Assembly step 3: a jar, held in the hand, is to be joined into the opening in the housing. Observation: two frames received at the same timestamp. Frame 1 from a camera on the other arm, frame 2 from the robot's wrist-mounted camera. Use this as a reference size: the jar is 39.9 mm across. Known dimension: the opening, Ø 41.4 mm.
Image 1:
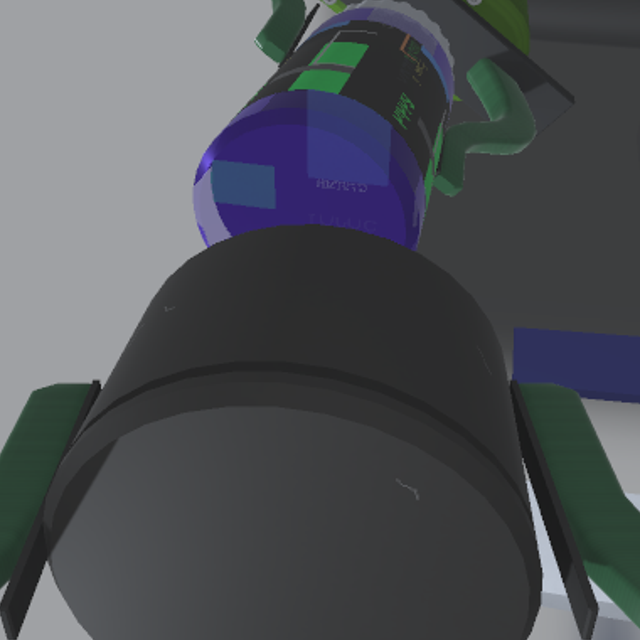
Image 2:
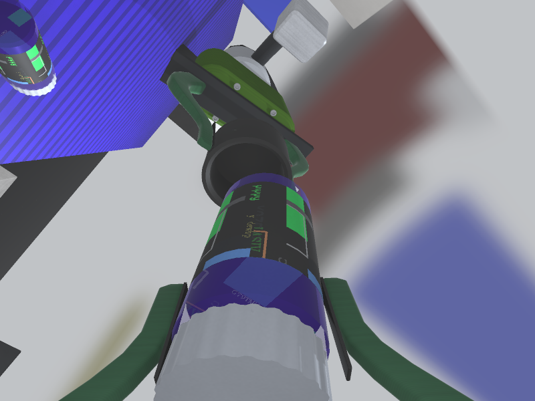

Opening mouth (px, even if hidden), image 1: [317, 388]
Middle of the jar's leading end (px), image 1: [299, 223]
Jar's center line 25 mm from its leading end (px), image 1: [332, 162]
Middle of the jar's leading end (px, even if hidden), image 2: [266, 211]
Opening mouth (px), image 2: [247, 179]
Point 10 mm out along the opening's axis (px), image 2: [246, 189]
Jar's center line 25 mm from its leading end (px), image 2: [262, 244]
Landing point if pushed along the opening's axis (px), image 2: [265, 176]
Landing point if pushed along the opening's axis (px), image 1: [267, 338]
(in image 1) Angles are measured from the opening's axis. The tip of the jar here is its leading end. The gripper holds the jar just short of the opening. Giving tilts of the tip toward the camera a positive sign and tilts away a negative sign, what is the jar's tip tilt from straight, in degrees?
-3°
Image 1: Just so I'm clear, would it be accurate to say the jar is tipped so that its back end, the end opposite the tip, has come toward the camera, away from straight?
Yes
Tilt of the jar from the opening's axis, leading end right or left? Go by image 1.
Left
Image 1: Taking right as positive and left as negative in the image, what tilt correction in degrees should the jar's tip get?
7°
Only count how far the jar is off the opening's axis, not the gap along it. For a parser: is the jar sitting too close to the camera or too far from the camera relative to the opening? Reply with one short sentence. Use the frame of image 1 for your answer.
It is too close to the camera.
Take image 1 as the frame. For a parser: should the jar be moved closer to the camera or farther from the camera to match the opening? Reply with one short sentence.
It should be moved farther from the camera.
